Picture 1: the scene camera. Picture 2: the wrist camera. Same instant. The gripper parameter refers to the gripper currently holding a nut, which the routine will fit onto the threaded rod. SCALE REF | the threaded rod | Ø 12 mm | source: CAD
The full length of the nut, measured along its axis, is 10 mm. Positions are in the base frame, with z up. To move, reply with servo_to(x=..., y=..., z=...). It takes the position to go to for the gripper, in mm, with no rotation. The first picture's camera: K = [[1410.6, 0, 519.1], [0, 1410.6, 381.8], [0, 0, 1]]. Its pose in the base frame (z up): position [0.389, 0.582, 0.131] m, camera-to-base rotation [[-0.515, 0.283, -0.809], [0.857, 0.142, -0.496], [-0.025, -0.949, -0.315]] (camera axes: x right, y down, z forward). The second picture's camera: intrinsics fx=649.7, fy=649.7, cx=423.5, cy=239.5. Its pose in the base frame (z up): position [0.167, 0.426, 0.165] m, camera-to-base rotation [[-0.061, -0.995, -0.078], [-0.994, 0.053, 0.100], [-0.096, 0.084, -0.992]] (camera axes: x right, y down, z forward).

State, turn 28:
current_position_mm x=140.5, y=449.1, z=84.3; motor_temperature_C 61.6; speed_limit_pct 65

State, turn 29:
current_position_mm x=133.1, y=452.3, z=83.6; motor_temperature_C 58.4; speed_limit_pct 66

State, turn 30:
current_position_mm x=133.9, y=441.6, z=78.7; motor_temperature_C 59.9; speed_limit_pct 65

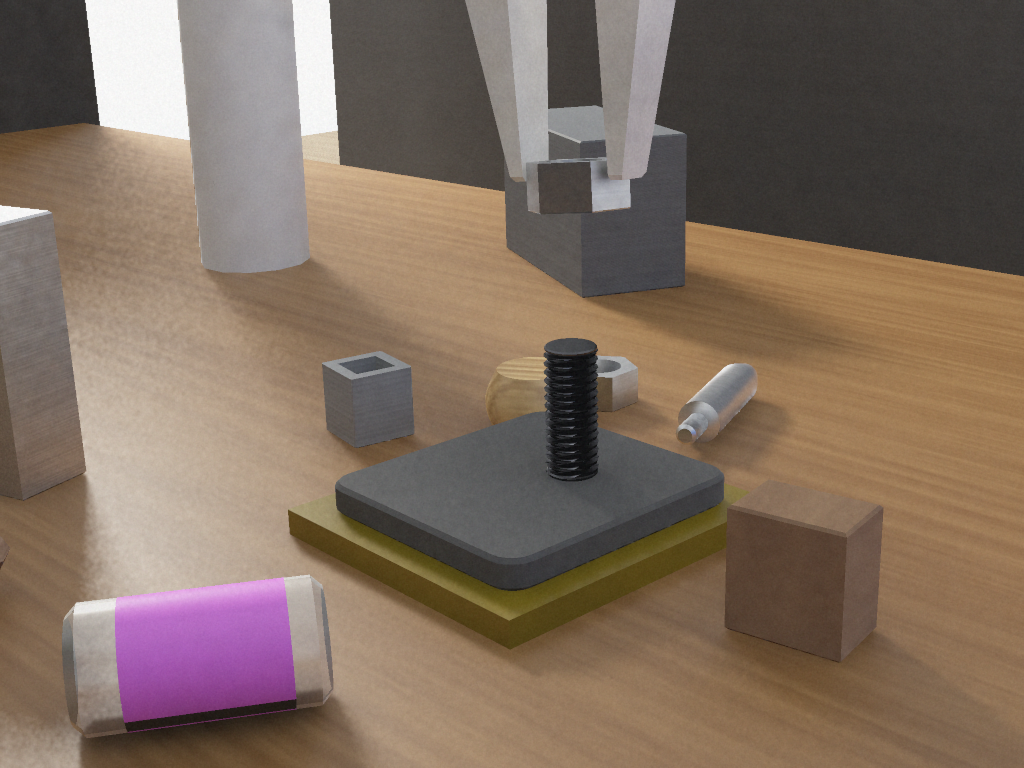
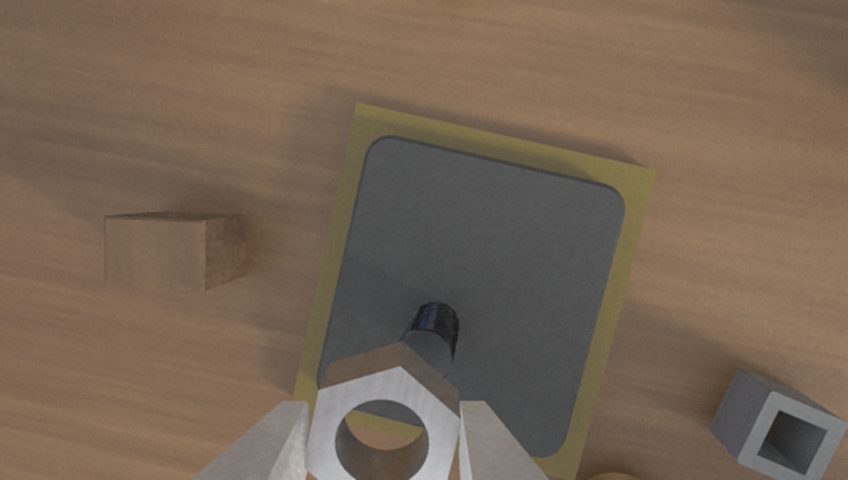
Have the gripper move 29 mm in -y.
servo_to(x=133.9, y=412.6, z=78.7)
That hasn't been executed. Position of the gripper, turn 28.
x=140.5, y=449.1, z=84.3
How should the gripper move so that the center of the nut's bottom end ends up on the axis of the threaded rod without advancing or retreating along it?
servo_to(x=133.7, y=439.0, z=78.7)
